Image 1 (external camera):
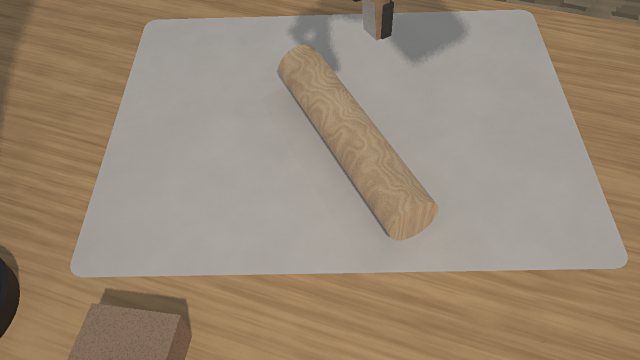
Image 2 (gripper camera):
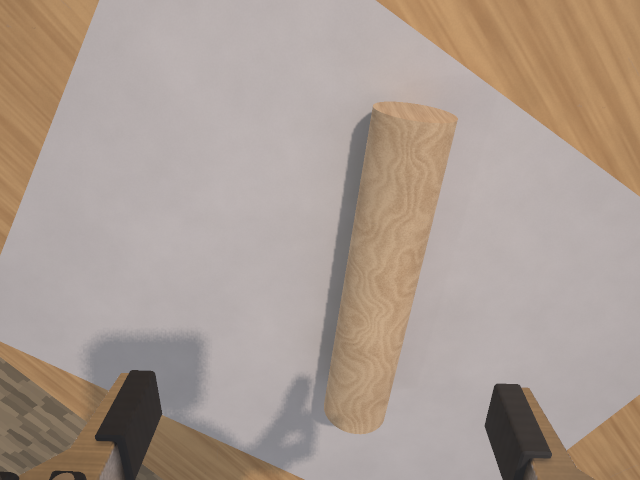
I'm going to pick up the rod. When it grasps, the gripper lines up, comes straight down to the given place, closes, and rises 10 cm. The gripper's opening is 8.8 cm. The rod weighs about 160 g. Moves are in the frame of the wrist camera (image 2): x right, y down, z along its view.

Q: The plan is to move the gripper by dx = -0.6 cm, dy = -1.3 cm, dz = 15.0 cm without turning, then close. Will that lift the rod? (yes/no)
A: no

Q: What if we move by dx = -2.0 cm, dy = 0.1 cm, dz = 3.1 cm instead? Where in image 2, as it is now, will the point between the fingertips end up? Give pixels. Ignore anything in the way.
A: [263, 371]

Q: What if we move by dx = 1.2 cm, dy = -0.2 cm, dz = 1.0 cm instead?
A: [364, 382]

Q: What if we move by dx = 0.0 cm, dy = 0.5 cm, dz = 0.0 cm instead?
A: [323, 418]

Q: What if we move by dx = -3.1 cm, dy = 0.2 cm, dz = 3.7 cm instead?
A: [233, 370]

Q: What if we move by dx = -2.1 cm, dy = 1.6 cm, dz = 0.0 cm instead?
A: [243, 459]

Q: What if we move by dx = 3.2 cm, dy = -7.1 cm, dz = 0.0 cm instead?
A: [443, 133]

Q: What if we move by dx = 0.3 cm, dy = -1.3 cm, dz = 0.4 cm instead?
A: [335, 346]

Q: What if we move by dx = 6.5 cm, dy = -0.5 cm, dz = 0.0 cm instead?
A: [566, 382]
